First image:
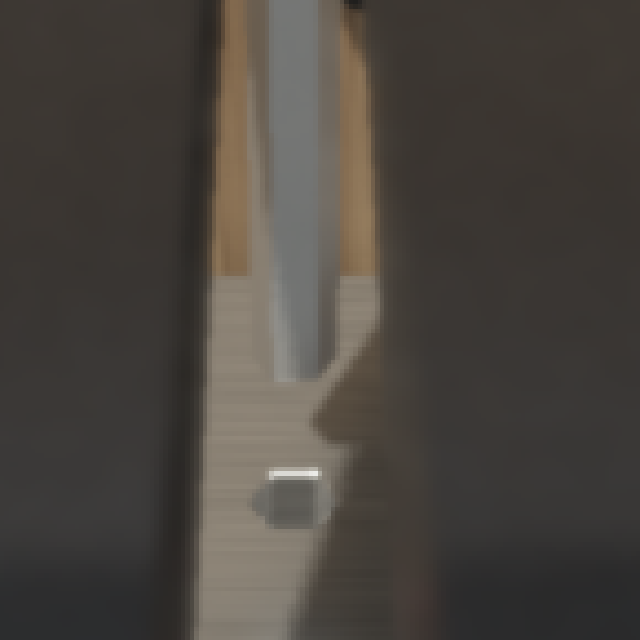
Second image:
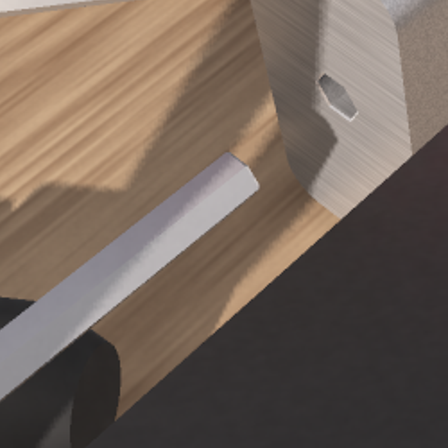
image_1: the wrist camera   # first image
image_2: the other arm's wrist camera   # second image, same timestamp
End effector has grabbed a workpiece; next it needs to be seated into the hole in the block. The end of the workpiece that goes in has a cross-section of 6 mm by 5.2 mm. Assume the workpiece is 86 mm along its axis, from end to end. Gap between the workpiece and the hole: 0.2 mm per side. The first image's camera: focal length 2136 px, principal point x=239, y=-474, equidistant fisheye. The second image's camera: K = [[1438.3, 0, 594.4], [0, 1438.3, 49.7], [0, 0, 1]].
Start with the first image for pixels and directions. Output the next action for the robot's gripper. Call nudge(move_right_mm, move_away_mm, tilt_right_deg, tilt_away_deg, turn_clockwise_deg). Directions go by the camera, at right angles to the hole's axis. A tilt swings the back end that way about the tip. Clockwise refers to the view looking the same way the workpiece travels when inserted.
nudge(-0.1, 0.0, 0, 0, 0)
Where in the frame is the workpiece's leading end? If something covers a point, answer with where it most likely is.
x=294, y=360
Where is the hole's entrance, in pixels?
x=294, y=500
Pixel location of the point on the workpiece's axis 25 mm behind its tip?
x=293, y=61
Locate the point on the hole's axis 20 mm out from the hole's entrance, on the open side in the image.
x=293, y=290
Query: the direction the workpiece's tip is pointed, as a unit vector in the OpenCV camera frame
[0.02, 0.95, 0.31]
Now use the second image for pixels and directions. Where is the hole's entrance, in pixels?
x=336, y=97
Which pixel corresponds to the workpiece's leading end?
x=242, y=171
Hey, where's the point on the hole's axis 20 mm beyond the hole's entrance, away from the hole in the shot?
x=197, y=208
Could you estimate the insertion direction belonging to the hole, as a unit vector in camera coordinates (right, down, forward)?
[0.64, -0.57, 0.52]
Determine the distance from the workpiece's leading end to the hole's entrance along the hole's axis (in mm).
13.7 mm
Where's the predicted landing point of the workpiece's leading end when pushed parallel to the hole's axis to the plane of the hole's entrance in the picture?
x=336, y=96
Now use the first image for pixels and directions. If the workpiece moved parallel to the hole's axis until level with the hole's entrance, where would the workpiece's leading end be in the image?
x=295, y=499
